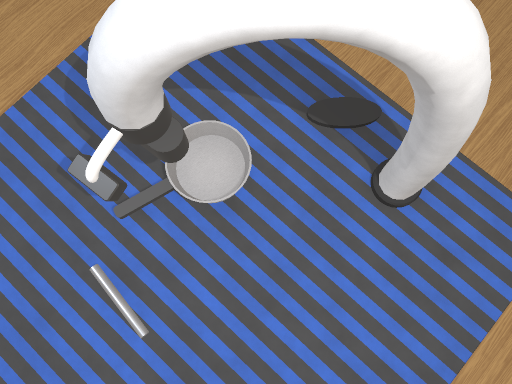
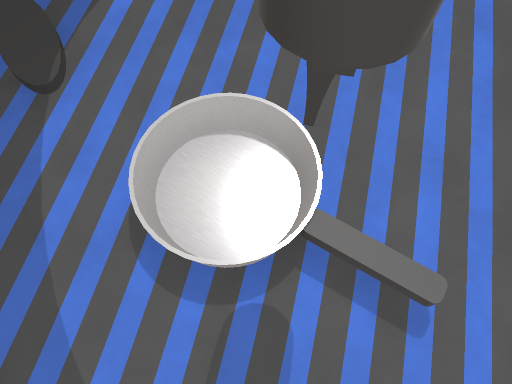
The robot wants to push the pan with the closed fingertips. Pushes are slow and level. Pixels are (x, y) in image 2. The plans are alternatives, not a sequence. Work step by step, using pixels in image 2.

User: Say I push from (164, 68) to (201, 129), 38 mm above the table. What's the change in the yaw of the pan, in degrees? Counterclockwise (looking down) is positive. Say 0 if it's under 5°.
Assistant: Center of mass: (235, 190)
Looking along the push, its line passes 2 mm right of the center of mass.
That leaves almost no lever to turn it.
Answer: 0

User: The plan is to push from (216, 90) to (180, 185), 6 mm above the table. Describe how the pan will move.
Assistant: Center of mass: (235, 190)
Looking along the push, its line passes 49 mm right of the center of mass.
Pushing on the right turns it counterclockwise.
Answer: It slides, and turns counterclockwise by about 35° (seen from above).
